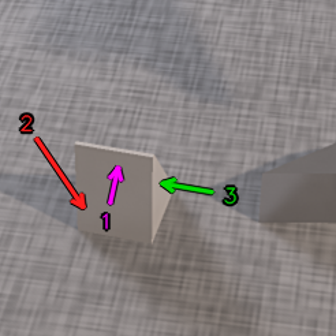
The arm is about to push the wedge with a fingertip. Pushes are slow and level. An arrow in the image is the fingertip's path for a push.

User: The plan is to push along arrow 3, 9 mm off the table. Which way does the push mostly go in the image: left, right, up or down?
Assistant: left

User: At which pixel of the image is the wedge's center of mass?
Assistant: [122, 188]

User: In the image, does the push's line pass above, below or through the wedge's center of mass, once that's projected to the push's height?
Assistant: Above it

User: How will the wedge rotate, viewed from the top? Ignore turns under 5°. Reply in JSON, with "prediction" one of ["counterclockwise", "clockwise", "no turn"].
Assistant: {"prediction": "counterclockwise"}
